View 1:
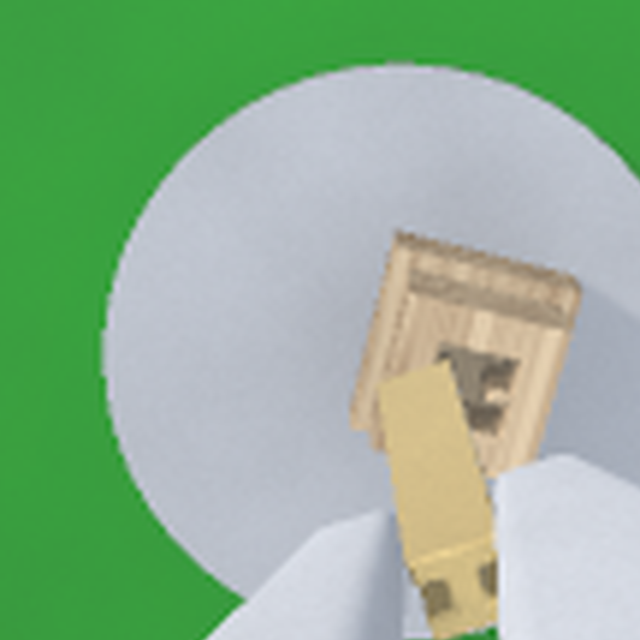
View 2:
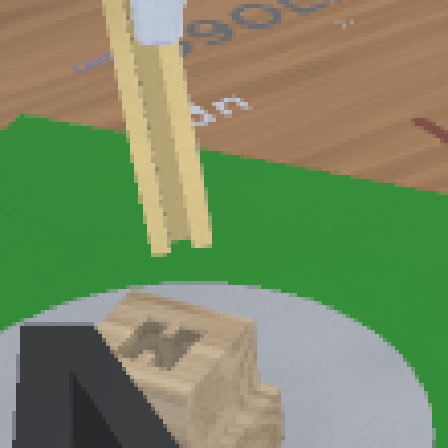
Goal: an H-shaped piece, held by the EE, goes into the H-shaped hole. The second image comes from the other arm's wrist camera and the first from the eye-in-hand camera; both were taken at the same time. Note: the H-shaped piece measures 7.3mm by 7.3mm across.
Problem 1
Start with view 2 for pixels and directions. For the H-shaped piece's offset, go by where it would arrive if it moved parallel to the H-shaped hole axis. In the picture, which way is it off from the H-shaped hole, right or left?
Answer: right
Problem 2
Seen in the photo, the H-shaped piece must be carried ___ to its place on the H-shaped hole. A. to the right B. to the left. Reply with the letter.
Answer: B
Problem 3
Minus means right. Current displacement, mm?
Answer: -4.2 mm
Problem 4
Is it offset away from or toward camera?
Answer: Away
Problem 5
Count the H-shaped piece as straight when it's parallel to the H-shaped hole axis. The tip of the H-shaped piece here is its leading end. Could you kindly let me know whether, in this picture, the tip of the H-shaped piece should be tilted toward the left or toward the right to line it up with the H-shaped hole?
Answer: The tip should be tilted toward the left.
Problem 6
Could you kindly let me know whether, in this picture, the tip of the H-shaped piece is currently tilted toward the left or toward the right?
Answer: The tip is tilted toward the right.
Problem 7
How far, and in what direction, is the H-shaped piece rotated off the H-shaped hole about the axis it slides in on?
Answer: 33 degrees counterclockwise
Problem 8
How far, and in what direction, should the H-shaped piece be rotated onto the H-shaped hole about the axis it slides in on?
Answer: 33 degrees clockwise
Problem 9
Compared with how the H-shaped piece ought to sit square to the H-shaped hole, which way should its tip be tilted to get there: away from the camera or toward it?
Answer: Toward it
